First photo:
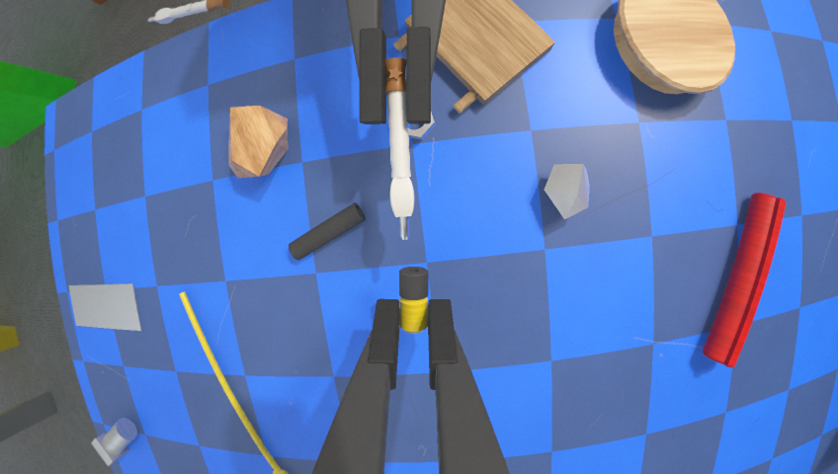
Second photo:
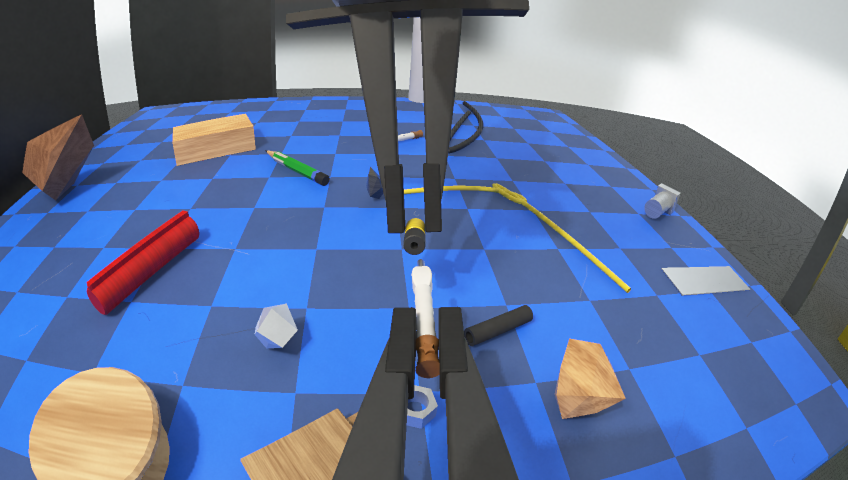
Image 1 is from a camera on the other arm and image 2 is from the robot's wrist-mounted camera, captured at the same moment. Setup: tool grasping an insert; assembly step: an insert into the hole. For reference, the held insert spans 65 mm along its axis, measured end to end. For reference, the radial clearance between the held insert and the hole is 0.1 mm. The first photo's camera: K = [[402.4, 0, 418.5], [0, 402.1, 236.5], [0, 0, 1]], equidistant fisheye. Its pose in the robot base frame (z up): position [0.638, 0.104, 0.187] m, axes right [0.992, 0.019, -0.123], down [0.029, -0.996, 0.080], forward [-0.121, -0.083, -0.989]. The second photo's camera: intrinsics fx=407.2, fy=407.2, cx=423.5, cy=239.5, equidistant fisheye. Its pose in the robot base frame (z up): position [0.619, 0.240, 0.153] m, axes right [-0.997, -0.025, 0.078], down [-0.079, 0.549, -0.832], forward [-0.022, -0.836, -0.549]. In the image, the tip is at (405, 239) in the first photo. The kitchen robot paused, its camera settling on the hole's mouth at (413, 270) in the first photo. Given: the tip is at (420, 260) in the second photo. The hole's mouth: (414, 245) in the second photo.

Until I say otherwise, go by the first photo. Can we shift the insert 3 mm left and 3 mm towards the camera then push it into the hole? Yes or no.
No. That move goes the wrong way. Swing the insert's rear end 3° right and 6° towards the camera, pivoting on its tip. Move the insert 3 mm right and 3 mm towards the camera. Then slide it straight in.
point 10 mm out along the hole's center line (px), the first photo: (413, 243)
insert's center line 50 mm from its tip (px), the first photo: (397, 101)
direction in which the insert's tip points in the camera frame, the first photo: [0.06, 0.99, 0.13]
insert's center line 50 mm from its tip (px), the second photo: (426, 337)
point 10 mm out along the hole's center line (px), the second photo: (413, 255)
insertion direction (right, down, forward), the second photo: [0.01, -0.42, 0.91]
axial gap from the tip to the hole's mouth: 11 mm
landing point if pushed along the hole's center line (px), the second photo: (421, 250)
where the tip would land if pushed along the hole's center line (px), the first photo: (405, 268)
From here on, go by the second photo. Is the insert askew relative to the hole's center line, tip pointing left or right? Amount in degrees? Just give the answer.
left, 4°
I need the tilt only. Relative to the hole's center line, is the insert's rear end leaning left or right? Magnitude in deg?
right, 4°
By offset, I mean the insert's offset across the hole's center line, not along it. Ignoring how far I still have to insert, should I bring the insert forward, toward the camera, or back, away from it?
I should bring it forward.
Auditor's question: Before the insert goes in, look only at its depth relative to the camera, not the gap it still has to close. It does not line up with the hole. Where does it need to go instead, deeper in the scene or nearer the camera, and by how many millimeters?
Nearer the camera, 2 mm
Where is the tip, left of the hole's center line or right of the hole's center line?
right
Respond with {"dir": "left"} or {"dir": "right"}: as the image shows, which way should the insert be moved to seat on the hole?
{"dir": "left"}
